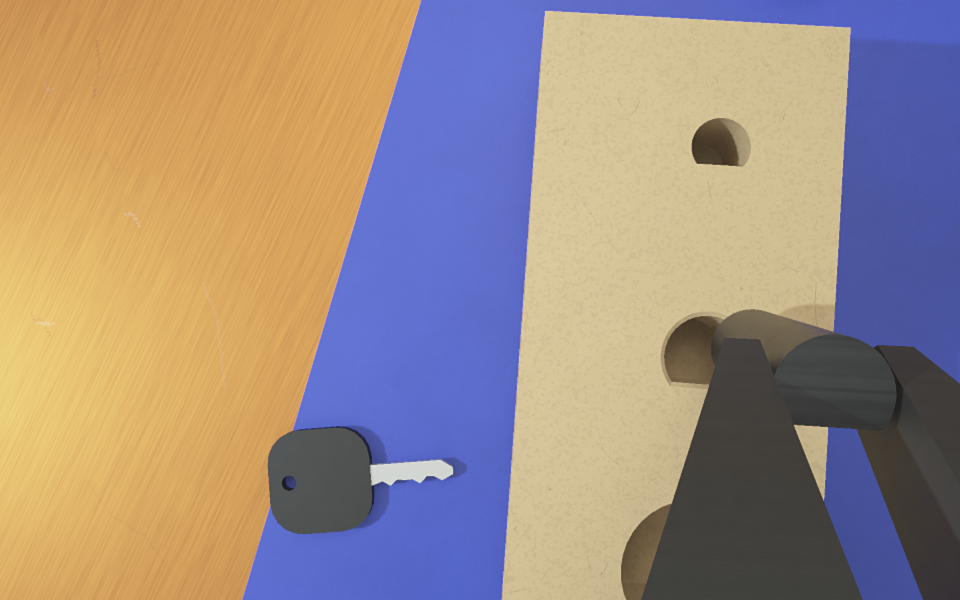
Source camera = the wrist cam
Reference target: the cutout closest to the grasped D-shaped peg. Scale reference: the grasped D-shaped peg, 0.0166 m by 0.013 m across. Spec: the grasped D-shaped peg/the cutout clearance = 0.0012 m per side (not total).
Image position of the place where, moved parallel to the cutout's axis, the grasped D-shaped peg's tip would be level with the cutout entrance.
[737, 348]
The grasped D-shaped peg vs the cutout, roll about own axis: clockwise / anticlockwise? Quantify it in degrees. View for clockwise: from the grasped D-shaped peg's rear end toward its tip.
1 degree anticlockwise
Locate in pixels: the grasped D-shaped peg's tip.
[751, 348]
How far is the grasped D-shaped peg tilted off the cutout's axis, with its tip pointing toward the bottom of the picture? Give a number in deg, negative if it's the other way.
-5
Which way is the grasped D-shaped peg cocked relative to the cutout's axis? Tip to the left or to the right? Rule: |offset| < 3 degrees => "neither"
Right
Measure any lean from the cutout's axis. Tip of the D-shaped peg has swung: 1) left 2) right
2
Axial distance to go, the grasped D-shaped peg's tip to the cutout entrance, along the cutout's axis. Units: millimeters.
Can't tell exactly when looking along the axis: probably 2 to 21 mm. A look from the side would help.
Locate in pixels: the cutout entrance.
[707, 358]
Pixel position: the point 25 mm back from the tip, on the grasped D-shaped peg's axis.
[780, 364]
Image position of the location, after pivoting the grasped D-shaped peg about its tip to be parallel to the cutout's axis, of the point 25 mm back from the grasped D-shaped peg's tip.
[793, 351]
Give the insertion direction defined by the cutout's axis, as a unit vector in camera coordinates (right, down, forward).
[0.04, 0.04, 1.00]
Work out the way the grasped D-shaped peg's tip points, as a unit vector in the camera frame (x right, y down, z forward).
[0.13, -0.05, 0.99]
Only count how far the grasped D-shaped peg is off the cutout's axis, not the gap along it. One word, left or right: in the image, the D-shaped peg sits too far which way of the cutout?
right
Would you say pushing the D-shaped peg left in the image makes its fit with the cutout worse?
No
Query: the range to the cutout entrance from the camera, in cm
18.6 cm
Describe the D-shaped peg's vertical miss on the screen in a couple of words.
Too far up
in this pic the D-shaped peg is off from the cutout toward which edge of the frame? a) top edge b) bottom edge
a
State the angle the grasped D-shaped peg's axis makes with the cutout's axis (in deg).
8
